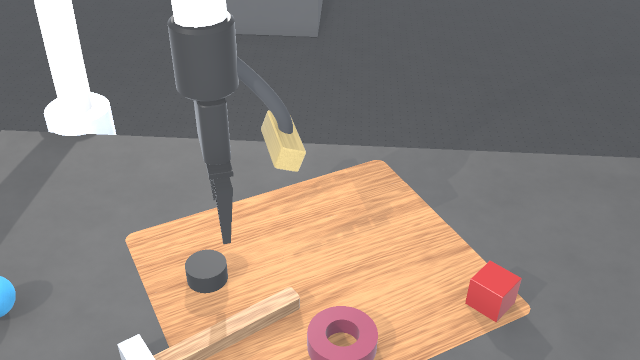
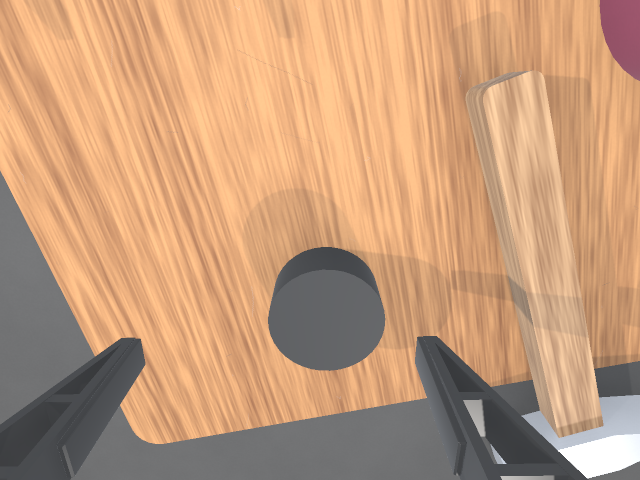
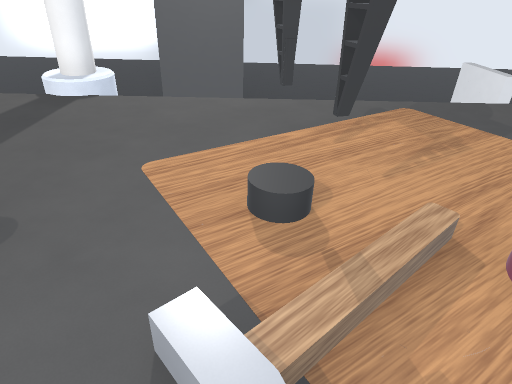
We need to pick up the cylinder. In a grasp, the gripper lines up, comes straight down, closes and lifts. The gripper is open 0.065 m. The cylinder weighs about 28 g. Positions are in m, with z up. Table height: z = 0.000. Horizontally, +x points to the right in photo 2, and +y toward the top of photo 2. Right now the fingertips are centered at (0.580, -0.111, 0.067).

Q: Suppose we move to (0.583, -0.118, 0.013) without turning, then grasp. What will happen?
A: It slips out as the fingers close.
